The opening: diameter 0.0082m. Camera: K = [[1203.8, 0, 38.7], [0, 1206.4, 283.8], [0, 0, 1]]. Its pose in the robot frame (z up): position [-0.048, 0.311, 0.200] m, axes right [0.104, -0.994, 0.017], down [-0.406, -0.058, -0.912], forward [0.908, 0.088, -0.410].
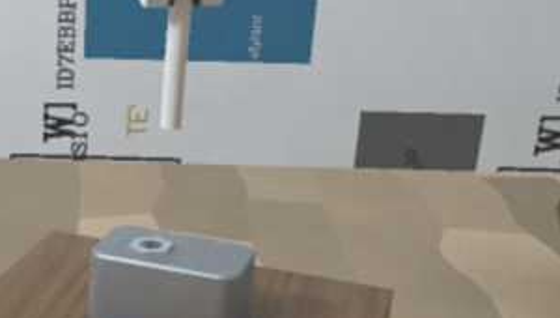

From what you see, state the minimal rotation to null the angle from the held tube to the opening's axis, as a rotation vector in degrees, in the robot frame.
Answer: [-1, -2, 0]
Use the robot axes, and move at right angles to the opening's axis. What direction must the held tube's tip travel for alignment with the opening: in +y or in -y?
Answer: +y
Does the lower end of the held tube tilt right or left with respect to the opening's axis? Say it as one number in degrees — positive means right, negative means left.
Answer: -1
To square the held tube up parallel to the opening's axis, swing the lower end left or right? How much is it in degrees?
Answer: right, 1 degree
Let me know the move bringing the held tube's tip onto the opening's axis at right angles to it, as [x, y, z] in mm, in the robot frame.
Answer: [-0.3, 4.1, 0.0]
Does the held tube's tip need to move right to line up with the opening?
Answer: no
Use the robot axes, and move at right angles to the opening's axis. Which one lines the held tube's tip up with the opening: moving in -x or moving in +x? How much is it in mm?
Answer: -x, 0.3 mm
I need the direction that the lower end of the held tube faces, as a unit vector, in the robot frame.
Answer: [-0.04, 0.02, -1.00]
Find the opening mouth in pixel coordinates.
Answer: (151, 244)
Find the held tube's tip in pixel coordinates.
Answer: (170, 126)
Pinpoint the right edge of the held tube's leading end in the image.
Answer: (181, 127)
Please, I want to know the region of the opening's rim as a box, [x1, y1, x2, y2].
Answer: [139, 240, 163, 248]
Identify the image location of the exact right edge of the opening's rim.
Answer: (163, 245)
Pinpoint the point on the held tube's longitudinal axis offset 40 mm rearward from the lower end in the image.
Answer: (180, 5)
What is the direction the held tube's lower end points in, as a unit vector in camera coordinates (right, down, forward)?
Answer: [-0.04, 0.93, 0.38]
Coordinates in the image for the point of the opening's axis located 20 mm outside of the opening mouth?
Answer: (154, 190)
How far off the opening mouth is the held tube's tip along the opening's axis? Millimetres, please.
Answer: 42.3 mm
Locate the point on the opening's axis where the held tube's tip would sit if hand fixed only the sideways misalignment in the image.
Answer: (158, 126)
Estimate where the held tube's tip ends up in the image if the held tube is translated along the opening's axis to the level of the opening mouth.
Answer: (163, 244)
